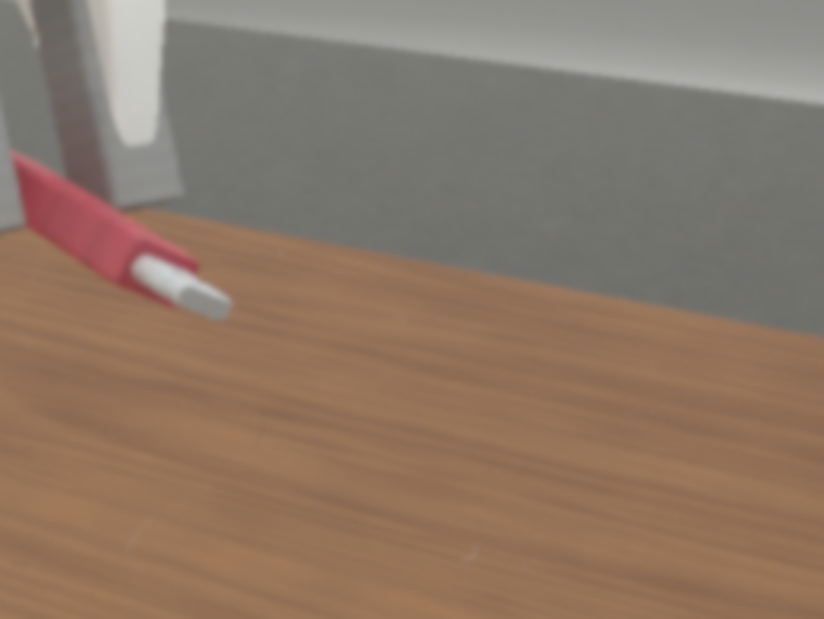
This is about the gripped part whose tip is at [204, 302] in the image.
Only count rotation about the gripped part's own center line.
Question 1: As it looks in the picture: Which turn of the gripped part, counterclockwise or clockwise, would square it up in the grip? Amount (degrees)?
counterclockwise, 27.5°
